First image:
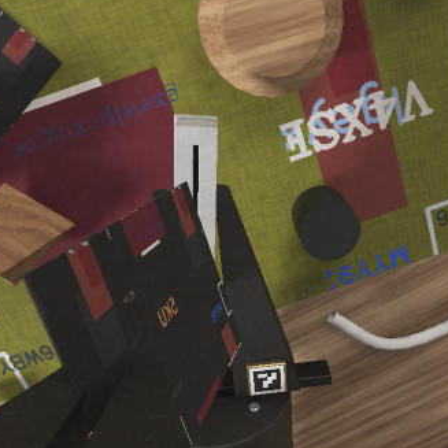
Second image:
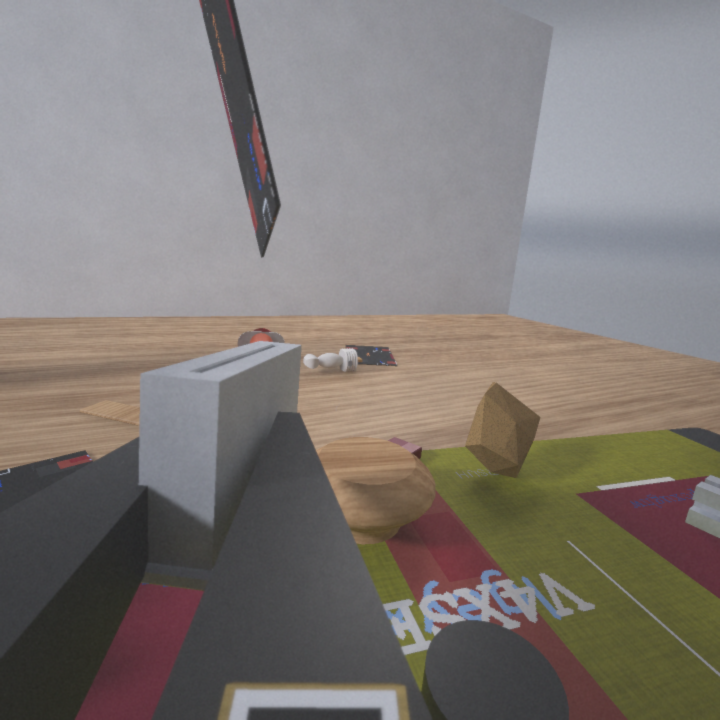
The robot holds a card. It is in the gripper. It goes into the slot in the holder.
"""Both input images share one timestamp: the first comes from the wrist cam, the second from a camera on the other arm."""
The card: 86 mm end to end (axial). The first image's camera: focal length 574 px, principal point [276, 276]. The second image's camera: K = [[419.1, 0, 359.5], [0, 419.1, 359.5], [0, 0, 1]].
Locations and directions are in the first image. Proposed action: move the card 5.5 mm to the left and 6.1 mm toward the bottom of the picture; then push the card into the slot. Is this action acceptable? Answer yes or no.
No. That move goes the wrong way. Tilt the card's back end 17 degrees to the right, pivoting on its tip. Roll it 20 degrees clockwise, as seen from its back end. Move the card 5.5 mm to the left and 6.1 mm toward the top of the picture. Then slide it straight in.
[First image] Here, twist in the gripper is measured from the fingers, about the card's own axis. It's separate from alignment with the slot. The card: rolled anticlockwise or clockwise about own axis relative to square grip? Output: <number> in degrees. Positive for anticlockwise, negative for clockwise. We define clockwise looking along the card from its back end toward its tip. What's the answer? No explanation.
20
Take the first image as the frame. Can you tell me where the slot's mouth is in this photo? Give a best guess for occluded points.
[195, 224]
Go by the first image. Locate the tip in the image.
[214, 264]
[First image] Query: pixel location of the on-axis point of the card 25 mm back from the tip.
[190, 293]
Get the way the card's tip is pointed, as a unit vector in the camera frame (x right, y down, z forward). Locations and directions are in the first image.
[0.16, -0.33, 0.93]
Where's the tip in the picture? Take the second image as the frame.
[268, 239]
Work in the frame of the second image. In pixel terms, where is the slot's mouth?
[246, 354]
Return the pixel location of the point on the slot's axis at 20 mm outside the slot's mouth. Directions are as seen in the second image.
[250, 274]
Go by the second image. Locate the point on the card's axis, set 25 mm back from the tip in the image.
[241, 124]
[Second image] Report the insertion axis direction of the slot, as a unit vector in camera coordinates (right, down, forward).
[-0.09, 0.99, 0.14]
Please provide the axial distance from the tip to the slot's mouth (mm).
28.0
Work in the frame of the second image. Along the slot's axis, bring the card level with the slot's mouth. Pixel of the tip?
[261, 359]
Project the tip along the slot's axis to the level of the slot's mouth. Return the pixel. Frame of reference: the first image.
[211, 240]
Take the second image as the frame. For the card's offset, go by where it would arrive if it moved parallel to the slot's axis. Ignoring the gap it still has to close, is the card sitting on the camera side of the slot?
Yes
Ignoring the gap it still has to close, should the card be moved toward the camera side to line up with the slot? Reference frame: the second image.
No
